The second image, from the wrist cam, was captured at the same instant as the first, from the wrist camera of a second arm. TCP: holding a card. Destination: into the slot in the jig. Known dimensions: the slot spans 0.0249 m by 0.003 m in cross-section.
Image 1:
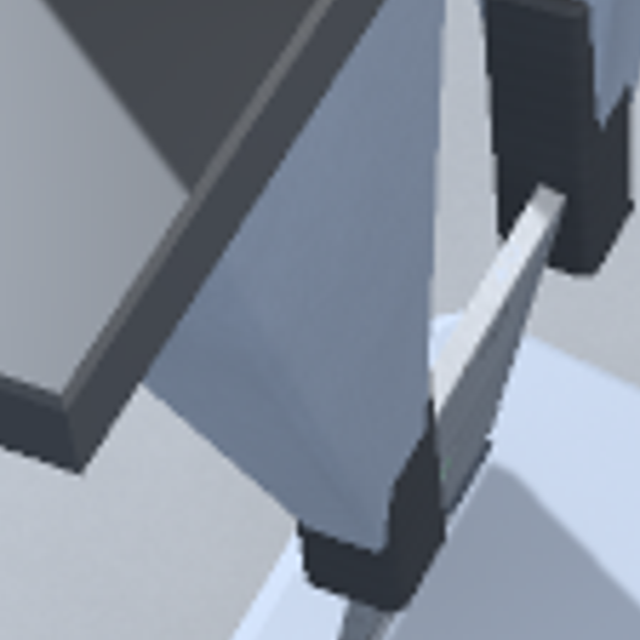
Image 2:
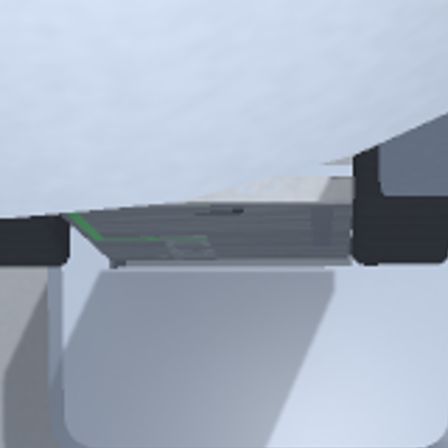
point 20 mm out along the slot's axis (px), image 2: [215, 220]
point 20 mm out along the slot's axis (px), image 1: [451, 417]
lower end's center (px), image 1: [415, 537]
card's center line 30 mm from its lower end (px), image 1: [477, 326]
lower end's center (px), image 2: [228, 249]
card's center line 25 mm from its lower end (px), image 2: [208, 206]
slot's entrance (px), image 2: [229, 252]
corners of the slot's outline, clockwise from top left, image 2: [109, 238], [351, 236], [351, 266], [109, 268]
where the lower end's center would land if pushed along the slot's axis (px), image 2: [229, 252]
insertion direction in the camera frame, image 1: [-0.04, 0.50, 0.87]
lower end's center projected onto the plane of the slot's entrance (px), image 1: [410, 552]
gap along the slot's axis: 2.3 mm

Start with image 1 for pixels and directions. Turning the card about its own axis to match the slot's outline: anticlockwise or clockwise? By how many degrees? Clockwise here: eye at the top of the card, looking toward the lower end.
0.0°
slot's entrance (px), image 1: [411, 552]
